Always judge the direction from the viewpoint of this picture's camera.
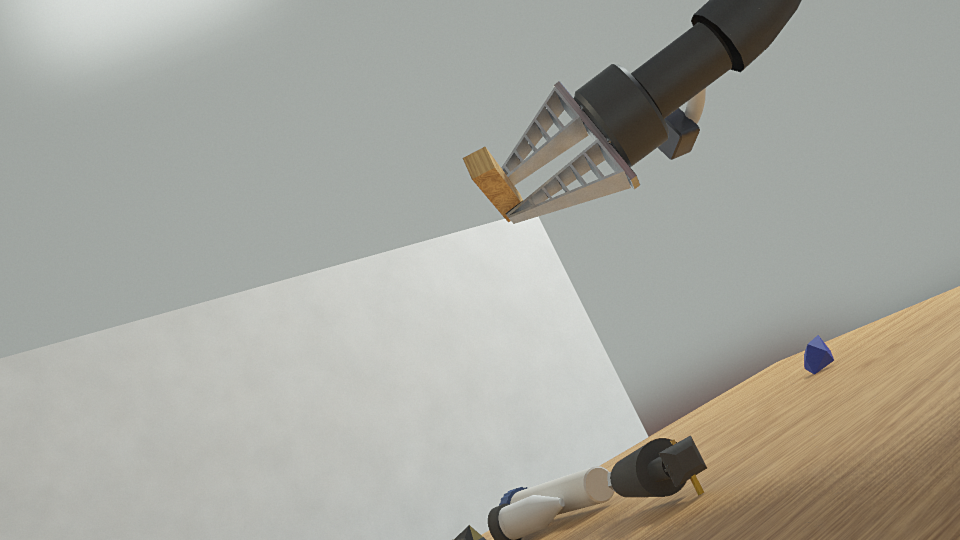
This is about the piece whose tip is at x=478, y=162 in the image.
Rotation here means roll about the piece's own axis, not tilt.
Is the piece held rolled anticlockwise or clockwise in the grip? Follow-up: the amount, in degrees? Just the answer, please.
clockwise, 11°
